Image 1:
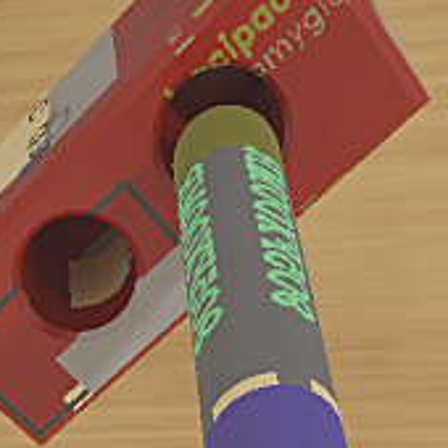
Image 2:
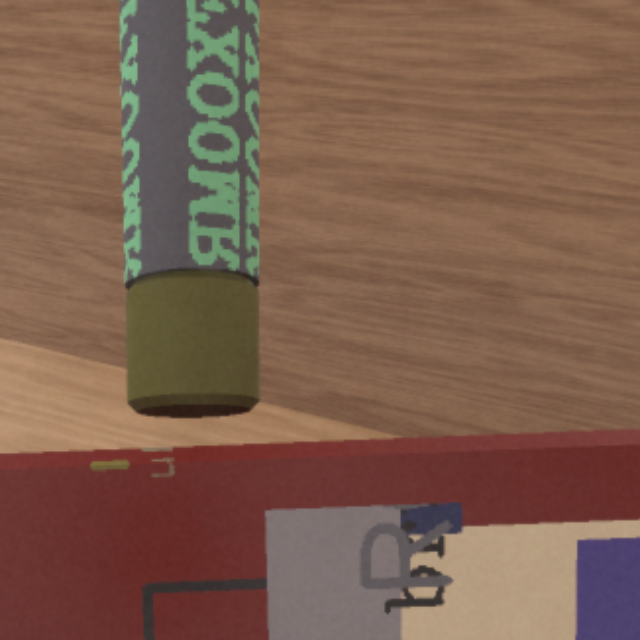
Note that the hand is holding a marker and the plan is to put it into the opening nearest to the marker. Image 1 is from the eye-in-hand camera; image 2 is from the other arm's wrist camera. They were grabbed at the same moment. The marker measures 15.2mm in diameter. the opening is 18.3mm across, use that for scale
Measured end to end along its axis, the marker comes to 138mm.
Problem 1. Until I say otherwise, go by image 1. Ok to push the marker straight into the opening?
Yes. It's lined up and straight, so push it straight in.
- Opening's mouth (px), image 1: (222, 140)
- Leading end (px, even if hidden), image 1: (225, 160)
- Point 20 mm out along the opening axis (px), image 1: (237, 202)
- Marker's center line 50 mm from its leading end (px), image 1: (256, 343)
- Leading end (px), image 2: (193, 411)
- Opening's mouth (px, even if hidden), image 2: (191, 457)
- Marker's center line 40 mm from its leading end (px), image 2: (189, 34)
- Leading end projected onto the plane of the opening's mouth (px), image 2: (195, 457)
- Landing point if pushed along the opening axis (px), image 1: (222, 145)
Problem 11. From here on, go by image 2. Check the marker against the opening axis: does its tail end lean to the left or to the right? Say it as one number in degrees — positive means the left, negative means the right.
-1
